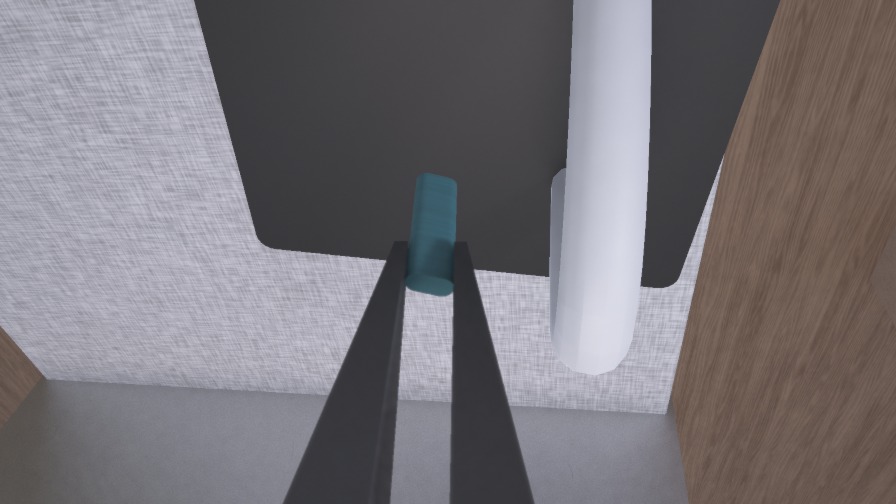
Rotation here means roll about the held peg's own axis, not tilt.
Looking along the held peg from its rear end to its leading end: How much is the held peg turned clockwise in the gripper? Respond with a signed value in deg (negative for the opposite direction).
15.4
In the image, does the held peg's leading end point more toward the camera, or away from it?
away
